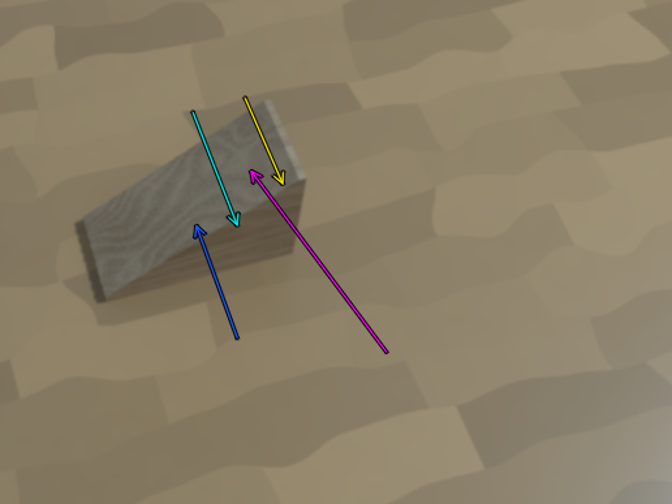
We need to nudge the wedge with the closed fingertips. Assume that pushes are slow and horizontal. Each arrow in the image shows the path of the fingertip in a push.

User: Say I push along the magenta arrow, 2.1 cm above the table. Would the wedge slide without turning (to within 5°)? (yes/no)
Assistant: no
